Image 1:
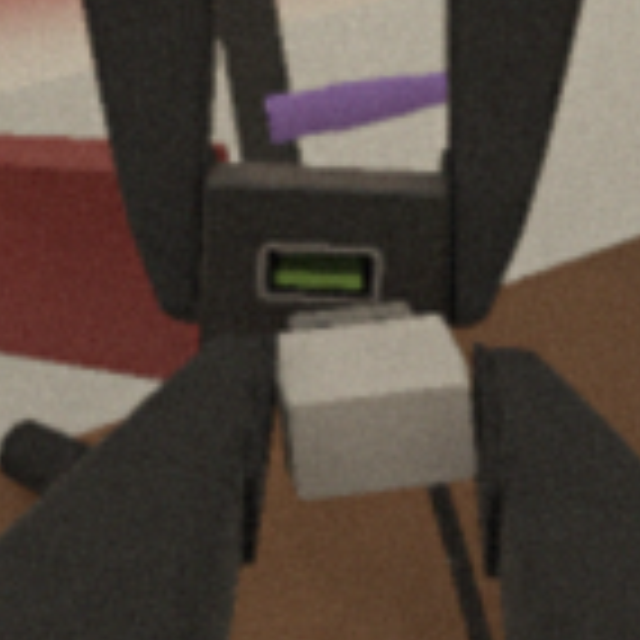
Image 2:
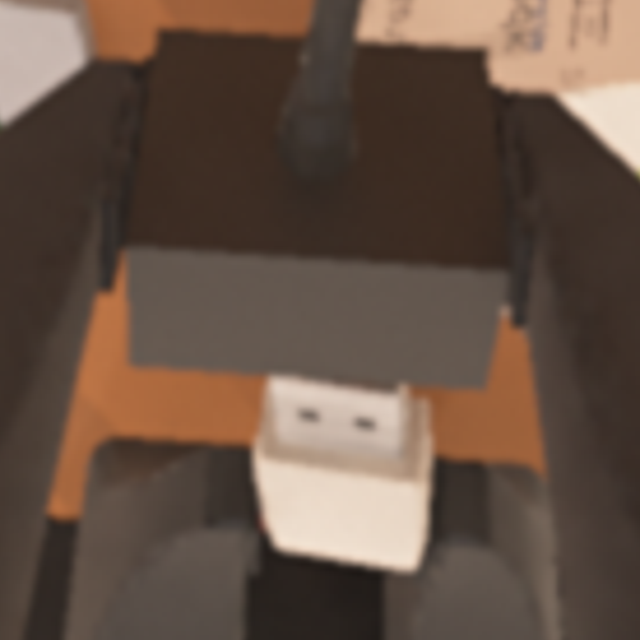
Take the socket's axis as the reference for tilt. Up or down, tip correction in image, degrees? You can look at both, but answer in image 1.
Down 2.1°
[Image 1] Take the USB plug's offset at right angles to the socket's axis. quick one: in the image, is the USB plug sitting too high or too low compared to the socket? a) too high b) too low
b
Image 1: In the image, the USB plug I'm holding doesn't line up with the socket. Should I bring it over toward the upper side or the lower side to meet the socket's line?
upper
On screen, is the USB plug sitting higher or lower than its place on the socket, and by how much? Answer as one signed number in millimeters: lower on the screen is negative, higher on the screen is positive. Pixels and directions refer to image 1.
-1.9 mm
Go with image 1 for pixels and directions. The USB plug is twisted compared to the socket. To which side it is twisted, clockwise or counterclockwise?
Counterclockwise
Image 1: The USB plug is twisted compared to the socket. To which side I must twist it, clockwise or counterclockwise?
Clockwise
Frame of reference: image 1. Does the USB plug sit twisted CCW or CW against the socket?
It sits twisted 7.8° CCW.
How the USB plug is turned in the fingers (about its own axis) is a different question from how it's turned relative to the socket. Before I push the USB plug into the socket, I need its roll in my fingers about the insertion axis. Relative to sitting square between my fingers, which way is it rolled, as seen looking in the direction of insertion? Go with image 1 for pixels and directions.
Counterclockwise
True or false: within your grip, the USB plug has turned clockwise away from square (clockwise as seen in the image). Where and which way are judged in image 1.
False
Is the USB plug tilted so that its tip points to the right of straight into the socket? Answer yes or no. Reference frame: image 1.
no
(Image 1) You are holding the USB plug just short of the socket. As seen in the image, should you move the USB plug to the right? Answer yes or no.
No
